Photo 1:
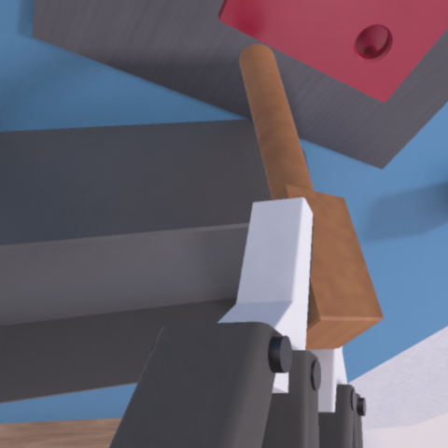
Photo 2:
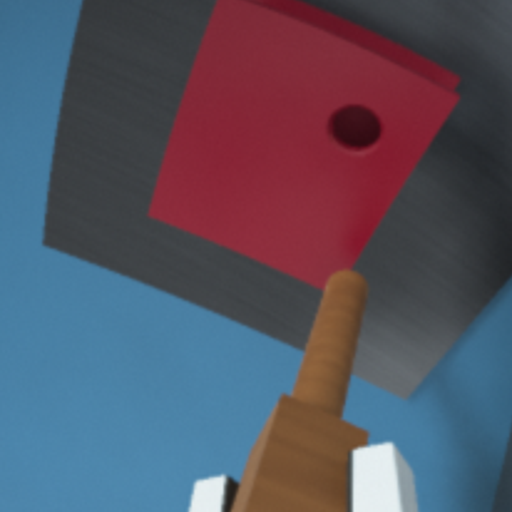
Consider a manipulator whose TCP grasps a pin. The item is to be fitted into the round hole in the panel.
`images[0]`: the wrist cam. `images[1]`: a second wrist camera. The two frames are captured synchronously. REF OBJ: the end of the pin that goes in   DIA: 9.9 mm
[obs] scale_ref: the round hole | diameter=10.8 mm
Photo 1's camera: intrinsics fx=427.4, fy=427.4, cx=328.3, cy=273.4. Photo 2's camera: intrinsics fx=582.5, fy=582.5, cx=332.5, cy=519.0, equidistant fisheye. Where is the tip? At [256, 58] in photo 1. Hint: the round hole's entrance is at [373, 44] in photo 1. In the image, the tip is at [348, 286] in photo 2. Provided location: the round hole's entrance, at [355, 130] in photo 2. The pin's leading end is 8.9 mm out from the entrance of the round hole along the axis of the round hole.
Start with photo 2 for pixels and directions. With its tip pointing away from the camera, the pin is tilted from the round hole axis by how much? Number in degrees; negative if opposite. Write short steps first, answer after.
If it were straight, the pin would be seen about 35° from end-on
It's seen about 30° from end-on
Its rear end leans 35 - 30 = 5° nearer to the camera, so its tip points further from the camera
So: 5

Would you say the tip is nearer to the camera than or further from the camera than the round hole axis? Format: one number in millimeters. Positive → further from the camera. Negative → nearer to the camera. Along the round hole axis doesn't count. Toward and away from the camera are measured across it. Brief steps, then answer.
Photo 2: tip at [348, 286], round hole at [355, 130]
Photo 1: tip at [256, 58], round hole at [373, 44]
Let g be the gap along the axis, d the offset away from photo 2's camera, and s the offset to the right in photo 2
s ≈ 11.4 mm
In photo 2 it looks 34.1 mm out along the axis: 0.34 g + 0.93 d - 0.12 s = 34.1
In photo 1 it looks -11.1 mm out along the axis: 0.59 g - 0.63 d + 0.5 s = -11.1
Solving: g = 8.8 mm, d = 34.9 mm
So: 34.9
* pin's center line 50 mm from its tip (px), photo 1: [294, 200]
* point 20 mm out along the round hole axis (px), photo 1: [389, 86]
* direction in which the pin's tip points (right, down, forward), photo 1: [-0.25, -0.87, 0.43]
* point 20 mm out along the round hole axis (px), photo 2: [338, 161]
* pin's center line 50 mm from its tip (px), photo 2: [311, 427]
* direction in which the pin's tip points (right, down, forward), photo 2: [0.15, -0.78, 0.60]
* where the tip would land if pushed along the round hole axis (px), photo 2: [354, 267]
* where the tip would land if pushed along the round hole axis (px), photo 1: [253, 39]

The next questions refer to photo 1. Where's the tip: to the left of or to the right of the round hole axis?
left

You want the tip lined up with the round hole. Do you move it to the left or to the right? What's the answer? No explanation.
right
